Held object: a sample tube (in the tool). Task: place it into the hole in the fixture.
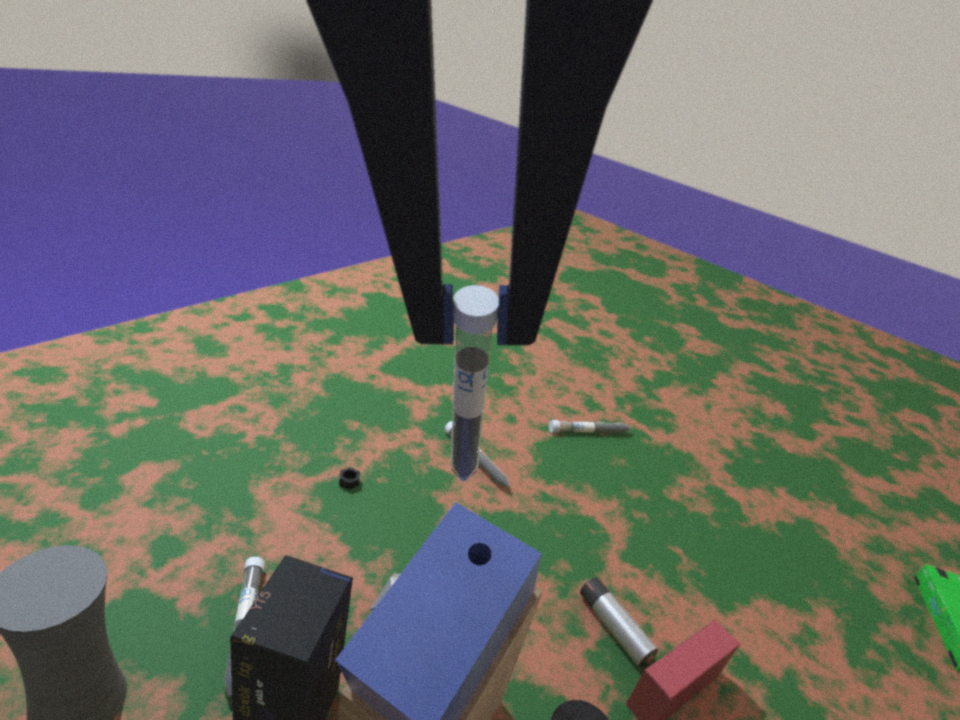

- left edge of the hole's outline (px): (467, 553)
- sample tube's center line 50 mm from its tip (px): (471, 369)
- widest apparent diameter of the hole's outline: 24 px
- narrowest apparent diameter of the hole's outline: 23 px
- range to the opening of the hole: 23.2 cm
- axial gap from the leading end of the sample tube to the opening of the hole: 5.03 cm
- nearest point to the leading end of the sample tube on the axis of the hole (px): (481, 480)
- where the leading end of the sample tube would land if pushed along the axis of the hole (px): (464, 551)
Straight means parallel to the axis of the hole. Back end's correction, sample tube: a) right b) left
b
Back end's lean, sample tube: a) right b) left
a
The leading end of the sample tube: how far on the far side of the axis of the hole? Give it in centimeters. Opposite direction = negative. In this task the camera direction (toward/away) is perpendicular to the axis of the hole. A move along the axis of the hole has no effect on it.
0.08
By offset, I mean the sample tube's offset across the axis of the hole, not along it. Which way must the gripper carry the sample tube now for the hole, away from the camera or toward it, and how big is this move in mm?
Toward the camera, 0.8 mm.
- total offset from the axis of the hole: 0.56 cm
